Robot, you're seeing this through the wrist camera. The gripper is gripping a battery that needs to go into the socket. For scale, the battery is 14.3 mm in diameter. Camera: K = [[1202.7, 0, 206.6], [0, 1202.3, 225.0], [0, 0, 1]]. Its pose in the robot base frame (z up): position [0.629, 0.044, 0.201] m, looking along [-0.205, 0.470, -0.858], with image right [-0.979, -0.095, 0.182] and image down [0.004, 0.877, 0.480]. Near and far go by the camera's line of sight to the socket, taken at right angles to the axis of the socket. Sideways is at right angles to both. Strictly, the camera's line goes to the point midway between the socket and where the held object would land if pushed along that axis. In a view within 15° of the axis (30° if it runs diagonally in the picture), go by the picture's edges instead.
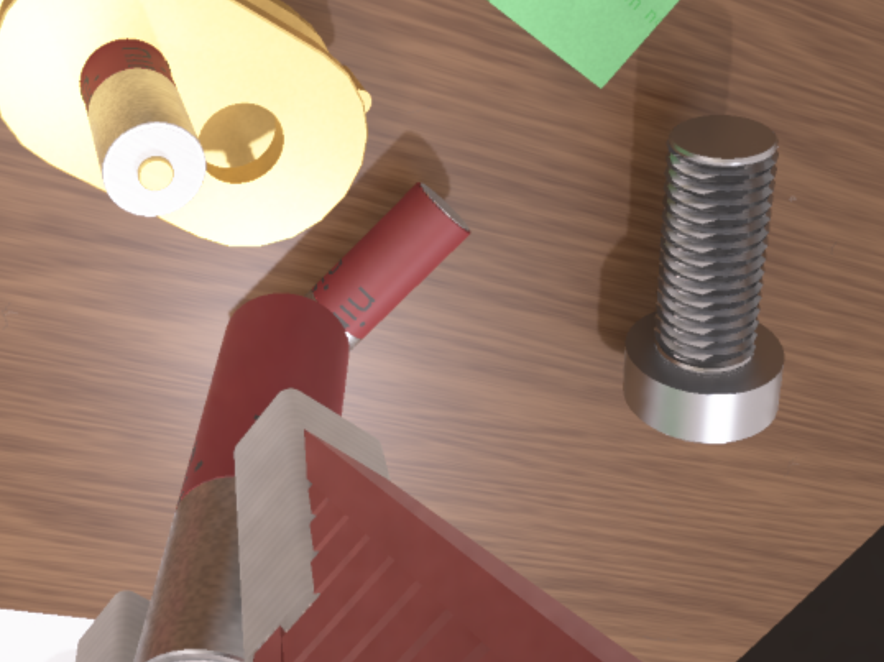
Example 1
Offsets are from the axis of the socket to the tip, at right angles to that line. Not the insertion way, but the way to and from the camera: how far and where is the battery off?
10 mm too close to the camera
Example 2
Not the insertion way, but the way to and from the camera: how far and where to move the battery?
10 mm farther from the camera
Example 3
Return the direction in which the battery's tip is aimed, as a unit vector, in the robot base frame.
[-0.34, -0.06, -0.94]
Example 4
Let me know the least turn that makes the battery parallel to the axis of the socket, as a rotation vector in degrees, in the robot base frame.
[4, -20, 0]
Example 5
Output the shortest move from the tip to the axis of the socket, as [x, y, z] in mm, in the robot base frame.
[-9.4, 6.0, 0.0]
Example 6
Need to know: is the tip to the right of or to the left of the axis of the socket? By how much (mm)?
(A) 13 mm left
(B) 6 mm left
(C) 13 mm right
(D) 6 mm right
B
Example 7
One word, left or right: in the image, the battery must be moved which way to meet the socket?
right
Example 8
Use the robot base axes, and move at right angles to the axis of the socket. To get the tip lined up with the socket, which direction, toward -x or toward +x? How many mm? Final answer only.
-x, 9 mm
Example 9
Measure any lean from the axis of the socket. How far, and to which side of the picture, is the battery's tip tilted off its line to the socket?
19° to the right
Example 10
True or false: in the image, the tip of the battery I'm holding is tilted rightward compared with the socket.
True
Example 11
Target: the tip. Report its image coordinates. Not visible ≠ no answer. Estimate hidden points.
(286, 343)
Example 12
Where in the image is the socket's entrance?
(240, 144)
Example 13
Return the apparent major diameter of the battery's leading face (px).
126 px
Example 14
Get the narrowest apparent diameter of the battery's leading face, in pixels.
100 px
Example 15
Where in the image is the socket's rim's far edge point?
(256, 179)
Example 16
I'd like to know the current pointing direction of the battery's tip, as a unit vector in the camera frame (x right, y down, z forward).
[0.17, -0.50, 0.85]
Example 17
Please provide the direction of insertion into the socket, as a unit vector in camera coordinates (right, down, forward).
[-0.18, -0.48, 0.86]
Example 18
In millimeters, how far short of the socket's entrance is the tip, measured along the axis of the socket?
67 mm
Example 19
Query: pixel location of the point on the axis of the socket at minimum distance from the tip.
(357, 383)
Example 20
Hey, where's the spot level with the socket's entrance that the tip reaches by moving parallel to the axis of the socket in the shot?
(188, 109)
